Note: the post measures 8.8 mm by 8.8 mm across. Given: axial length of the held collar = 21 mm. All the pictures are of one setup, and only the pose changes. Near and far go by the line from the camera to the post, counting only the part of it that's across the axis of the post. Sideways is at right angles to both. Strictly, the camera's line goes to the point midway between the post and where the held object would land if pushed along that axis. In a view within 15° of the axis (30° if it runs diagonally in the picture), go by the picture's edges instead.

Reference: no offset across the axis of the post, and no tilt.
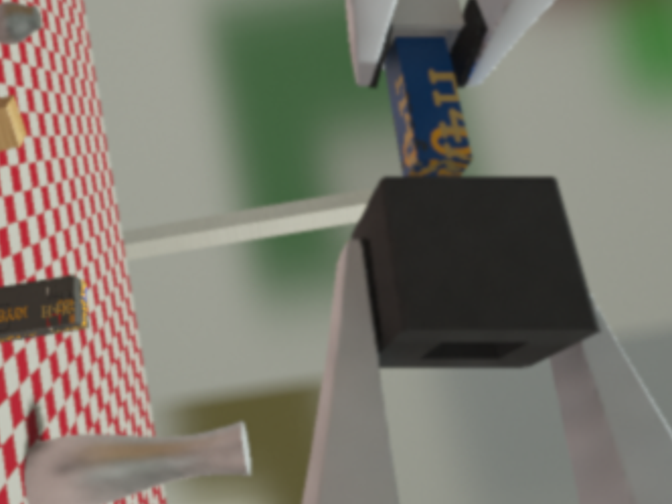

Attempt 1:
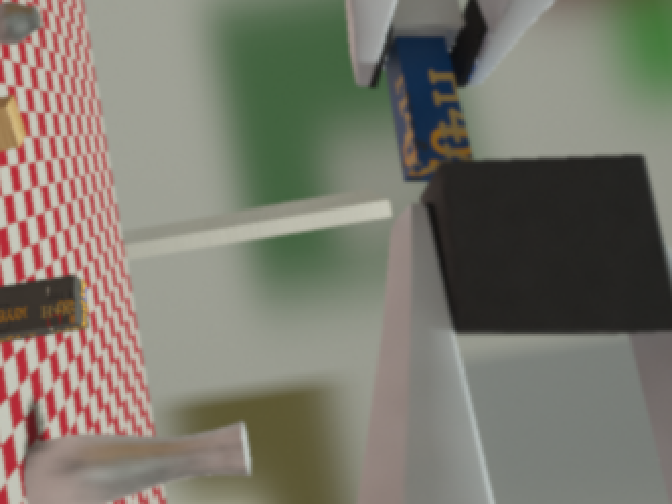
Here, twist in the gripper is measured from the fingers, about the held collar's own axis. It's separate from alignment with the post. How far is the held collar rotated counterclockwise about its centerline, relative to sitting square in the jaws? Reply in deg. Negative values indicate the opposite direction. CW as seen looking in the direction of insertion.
17
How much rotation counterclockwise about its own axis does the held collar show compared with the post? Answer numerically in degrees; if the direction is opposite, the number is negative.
10
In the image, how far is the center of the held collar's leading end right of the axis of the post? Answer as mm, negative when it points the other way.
11.2
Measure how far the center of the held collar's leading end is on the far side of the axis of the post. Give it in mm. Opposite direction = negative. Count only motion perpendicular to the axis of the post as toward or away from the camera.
-6.1
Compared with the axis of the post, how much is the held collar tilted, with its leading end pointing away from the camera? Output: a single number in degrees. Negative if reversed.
-10
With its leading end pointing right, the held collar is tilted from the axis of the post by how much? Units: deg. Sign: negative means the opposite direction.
4
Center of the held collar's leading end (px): [518, 178]
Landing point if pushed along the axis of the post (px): [509, 143]

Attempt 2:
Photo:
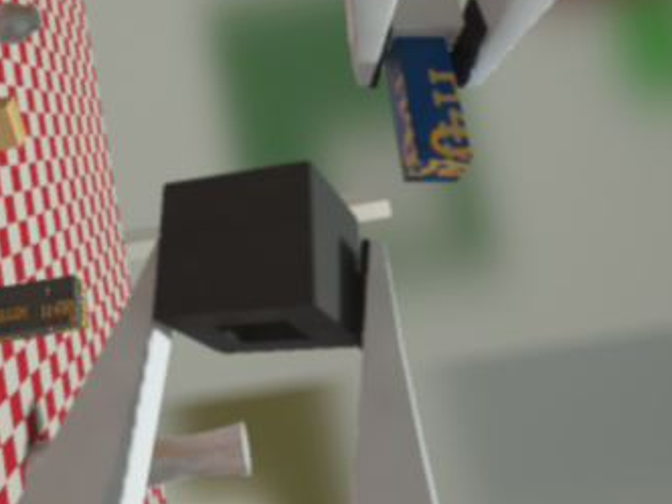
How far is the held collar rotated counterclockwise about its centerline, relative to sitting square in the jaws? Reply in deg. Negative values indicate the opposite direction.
13
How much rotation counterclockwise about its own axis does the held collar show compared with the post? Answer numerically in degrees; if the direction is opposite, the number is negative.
27
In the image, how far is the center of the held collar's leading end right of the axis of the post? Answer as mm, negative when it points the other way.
-28.5
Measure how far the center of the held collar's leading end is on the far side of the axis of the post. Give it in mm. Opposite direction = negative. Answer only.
0.2
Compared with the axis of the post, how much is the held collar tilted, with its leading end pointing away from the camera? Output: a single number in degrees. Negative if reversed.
1
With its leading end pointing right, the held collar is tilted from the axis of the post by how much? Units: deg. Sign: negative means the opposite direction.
3
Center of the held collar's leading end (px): [263, 201]
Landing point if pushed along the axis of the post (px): [262, 187]

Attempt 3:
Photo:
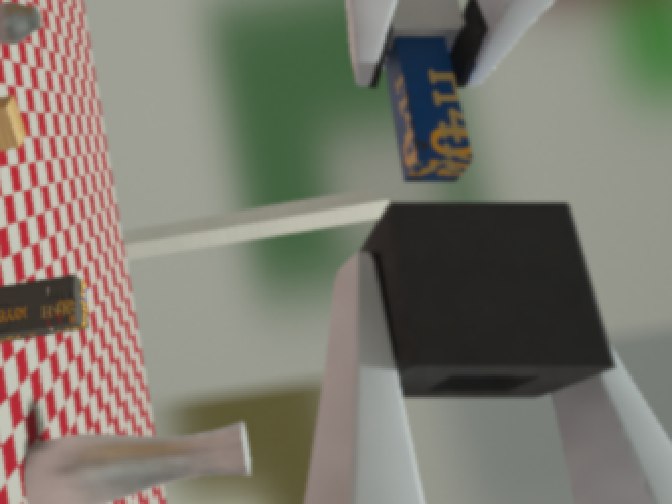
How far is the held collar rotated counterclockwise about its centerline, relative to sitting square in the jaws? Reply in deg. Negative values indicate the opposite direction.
16
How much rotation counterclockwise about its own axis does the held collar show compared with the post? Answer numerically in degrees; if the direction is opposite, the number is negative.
0
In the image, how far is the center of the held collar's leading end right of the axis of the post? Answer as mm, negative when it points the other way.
0.5
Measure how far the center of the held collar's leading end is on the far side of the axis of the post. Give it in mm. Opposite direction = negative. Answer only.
-1.3
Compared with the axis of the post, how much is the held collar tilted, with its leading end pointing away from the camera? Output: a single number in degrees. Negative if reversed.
0
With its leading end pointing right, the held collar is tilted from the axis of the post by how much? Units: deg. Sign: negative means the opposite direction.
0
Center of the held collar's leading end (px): [452, 233]
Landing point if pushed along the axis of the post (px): [439, 167]

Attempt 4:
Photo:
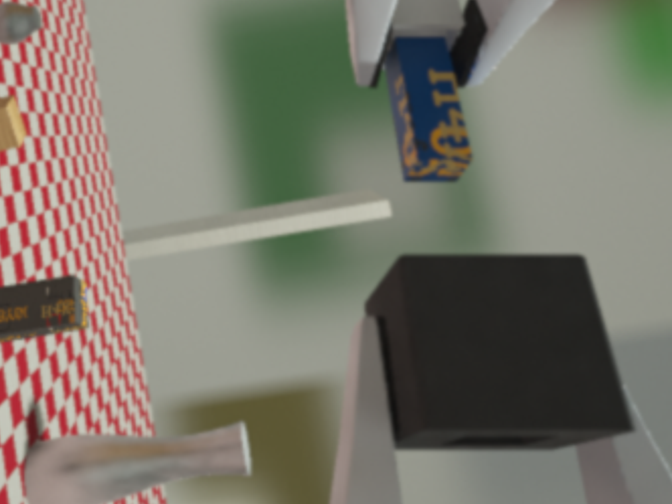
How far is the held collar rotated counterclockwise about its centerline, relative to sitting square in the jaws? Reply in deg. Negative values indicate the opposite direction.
0
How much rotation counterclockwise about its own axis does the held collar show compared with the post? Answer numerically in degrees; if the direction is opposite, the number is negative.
0
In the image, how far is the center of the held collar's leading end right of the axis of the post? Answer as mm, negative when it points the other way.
0.8
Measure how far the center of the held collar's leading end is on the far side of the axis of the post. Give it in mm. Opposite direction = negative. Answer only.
0.3
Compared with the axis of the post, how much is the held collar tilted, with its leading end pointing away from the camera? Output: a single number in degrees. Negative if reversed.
0
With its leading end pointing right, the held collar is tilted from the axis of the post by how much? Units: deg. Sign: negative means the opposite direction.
0
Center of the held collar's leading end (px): [464, 281]
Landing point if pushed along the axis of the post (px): [442, 171]

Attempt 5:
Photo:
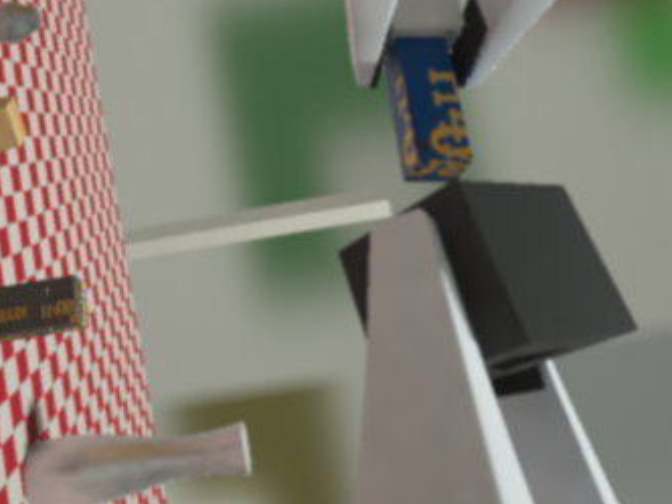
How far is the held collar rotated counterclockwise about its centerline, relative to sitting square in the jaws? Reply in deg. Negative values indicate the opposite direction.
24
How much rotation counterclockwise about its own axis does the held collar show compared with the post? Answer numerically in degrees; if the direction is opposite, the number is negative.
-30
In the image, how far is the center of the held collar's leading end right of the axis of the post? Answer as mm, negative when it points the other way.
0.3
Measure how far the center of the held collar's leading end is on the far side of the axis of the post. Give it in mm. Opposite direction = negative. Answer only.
-2.7
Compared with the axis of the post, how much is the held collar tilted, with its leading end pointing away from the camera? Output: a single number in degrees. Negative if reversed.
-4
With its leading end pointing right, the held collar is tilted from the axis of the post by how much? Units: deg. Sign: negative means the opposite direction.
-11
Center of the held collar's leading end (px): [448, 219]
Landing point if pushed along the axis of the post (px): [437, 164]

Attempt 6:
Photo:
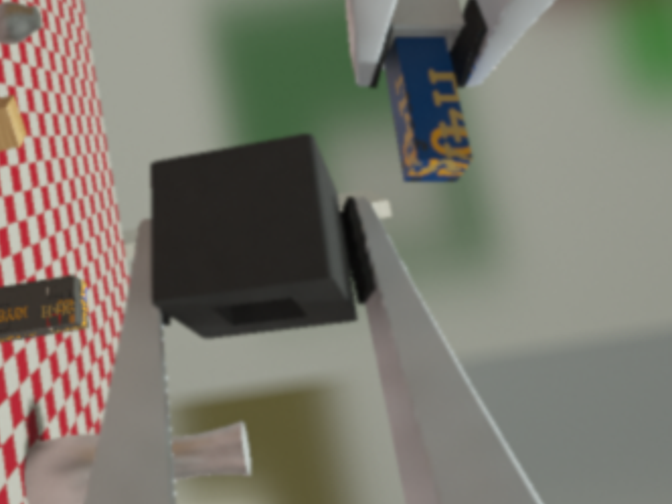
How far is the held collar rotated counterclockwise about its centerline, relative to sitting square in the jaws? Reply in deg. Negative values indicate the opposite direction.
18
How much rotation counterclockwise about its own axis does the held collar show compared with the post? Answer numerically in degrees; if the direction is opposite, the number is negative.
18
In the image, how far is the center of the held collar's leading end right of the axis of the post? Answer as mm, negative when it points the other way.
-29.9
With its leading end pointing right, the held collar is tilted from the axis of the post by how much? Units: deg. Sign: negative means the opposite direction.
-3
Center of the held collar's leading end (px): [249, 179]
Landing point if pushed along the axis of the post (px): [248, 174]

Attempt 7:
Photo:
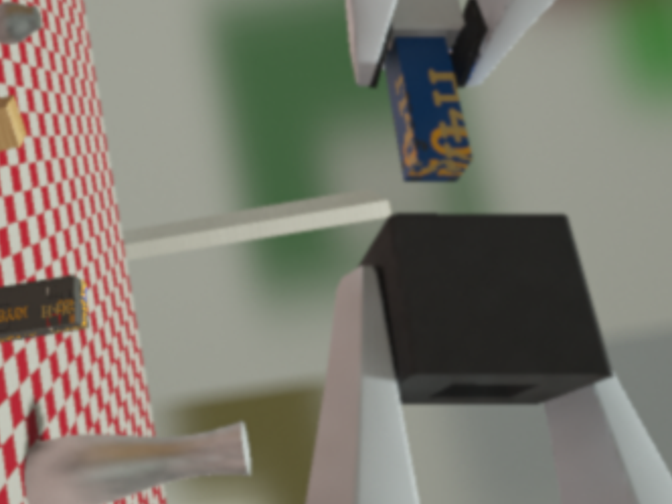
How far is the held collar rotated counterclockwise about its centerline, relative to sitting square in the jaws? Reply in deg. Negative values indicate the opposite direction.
17
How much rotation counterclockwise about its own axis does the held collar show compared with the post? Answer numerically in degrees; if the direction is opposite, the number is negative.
0
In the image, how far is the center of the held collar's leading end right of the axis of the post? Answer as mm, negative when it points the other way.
0.3
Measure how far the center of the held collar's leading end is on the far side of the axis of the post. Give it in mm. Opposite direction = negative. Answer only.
1.5
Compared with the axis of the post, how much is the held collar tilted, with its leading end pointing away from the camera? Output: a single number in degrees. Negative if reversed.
0
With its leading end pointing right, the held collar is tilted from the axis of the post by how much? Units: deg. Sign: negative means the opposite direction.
0
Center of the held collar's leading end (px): [452, 242]
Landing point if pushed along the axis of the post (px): [439, 174]
